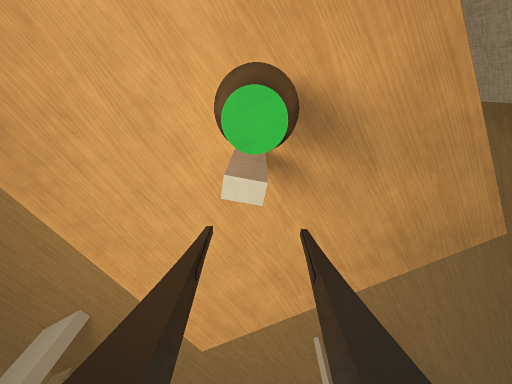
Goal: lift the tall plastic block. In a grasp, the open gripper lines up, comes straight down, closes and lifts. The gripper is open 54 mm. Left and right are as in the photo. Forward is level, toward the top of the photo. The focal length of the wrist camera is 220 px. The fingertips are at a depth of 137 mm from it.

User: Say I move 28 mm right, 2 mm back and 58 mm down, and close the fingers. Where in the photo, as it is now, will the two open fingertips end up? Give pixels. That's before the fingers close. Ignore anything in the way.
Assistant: (258, 192) and (321, 194)

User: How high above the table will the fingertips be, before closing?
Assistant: 75 mm

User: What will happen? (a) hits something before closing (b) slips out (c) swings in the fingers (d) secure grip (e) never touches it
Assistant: a

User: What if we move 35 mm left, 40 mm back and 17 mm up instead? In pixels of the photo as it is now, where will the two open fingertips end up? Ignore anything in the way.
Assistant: (157, 296) and (243, 299)

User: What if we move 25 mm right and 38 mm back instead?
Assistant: (253, 275) and (331, 278)

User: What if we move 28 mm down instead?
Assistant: (220, 206) and (293, 209)

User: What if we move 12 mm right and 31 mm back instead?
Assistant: (234, 267) and (313, 269)

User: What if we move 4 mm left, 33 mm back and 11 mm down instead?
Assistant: (213, 257) and (288, 260)

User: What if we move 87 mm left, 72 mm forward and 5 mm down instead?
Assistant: (33, 104) and (139, 106)

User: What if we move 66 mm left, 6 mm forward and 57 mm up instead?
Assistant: (8, 301) and (149, 306)

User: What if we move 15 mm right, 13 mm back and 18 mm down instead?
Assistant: (239, 229) and (315, 232)
